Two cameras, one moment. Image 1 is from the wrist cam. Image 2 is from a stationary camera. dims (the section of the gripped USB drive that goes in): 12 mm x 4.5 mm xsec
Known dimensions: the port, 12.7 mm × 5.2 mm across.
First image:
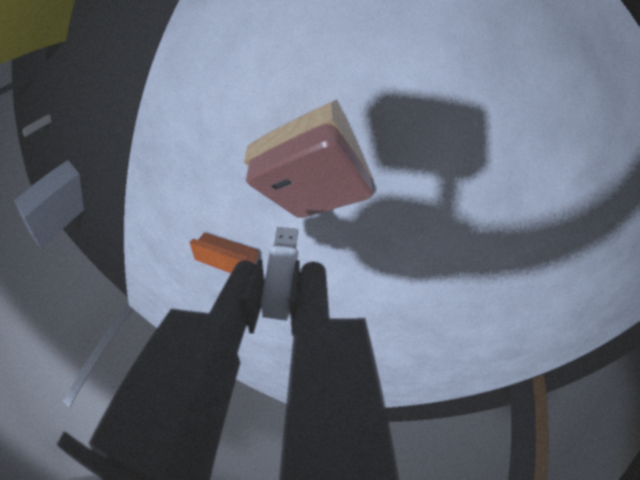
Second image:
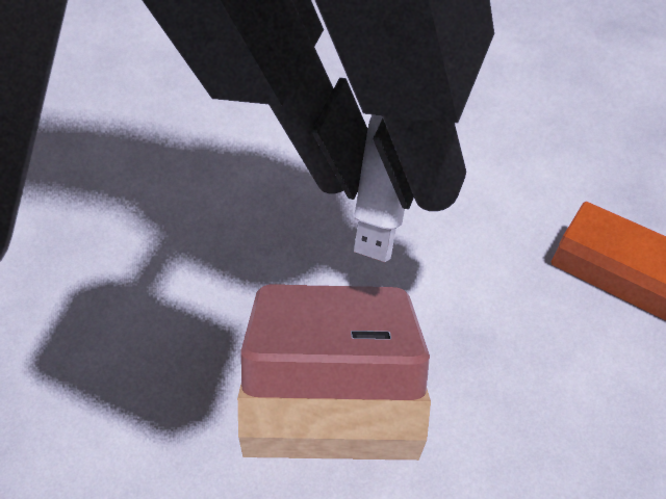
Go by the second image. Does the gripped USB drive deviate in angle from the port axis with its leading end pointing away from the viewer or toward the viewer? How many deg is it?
away, 1°
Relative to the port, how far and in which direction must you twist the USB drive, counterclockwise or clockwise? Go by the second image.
Twist it 32° counterclockwise.
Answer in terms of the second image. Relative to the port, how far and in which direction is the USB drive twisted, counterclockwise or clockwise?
It's twisted 32° clockwise.
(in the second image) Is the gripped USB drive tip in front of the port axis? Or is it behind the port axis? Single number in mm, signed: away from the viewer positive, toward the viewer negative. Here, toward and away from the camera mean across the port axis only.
7.8
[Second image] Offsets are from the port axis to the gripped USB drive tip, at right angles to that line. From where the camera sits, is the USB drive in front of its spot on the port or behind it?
behind
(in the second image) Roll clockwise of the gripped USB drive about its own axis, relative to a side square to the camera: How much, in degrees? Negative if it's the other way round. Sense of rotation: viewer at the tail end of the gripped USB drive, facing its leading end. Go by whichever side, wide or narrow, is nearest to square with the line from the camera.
24
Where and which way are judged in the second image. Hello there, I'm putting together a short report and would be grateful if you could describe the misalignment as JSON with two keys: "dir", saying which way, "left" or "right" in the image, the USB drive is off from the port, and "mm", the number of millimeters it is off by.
{"dir": "left", "mm": 1.2}
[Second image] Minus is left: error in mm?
-1.2 mm
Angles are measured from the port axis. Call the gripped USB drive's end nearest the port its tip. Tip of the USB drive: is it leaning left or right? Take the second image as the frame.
Left.
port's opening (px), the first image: [281, 184]
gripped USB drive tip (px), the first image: [287, 228]
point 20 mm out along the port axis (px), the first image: [278, 214]
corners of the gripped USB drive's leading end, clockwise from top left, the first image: [276, 226], [298, 228], [298, 231], [277, 229]
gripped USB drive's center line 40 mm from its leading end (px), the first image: [277, 301]
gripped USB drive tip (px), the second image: [371, 255]
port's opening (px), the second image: [370, 335]
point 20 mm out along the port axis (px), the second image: [374, 279]
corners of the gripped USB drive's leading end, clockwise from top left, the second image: [353, 252], [359, 248], [390, 259], [384, 262]
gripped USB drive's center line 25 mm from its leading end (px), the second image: [384, 183]
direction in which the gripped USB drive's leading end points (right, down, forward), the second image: [-0.14, 0.93, 0.35]
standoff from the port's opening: 25.4 mm
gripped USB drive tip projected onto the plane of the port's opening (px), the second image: [367, 324]
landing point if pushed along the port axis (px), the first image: [290, 190]
